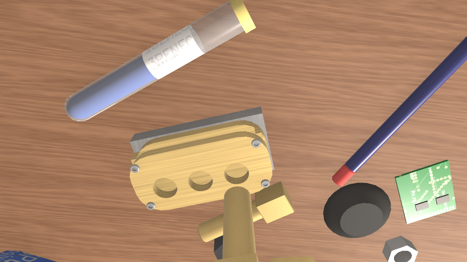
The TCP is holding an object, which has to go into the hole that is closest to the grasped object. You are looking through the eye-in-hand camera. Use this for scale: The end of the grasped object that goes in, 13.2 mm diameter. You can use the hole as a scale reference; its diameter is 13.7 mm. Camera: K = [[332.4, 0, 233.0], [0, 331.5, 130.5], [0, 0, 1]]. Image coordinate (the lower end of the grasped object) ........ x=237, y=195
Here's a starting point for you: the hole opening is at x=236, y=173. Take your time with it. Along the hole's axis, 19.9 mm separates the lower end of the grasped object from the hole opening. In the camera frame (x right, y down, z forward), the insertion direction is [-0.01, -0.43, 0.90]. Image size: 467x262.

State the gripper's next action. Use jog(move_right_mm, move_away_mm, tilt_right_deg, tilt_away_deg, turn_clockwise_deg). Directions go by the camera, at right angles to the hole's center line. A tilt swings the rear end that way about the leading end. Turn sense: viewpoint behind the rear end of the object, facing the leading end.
jog(0.0, 0.0, 0, 0, 0)
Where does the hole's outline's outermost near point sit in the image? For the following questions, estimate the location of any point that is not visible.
x=236, y=163
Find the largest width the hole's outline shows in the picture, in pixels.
25
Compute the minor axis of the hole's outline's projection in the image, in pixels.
21
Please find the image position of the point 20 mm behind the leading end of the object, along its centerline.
x=238, y=223
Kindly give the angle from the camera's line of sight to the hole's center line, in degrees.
33
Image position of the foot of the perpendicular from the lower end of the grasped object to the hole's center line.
x=237, y=195
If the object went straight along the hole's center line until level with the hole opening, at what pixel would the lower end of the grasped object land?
x=236, y=173
